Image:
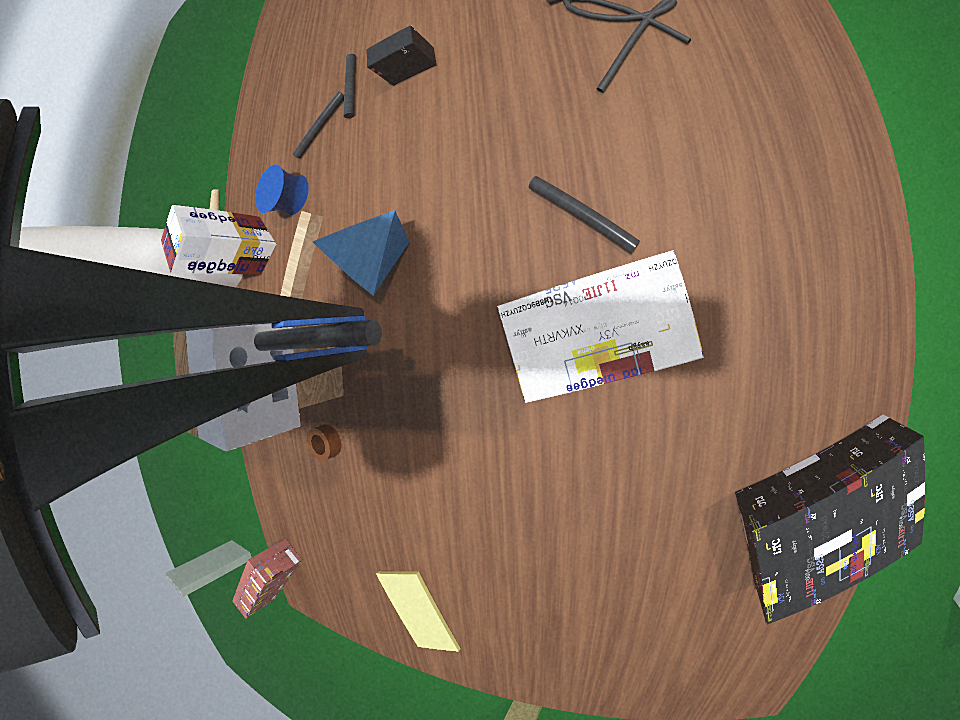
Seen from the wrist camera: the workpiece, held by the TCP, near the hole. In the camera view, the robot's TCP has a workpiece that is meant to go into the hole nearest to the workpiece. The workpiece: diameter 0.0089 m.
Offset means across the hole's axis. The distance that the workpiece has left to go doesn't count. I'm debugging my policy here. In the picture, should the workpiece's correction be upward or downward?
Downward
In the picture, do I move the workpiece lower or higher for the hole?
Move it lower in the picture.
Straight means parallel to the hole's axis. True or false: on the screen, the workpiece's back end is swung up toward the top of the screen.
True
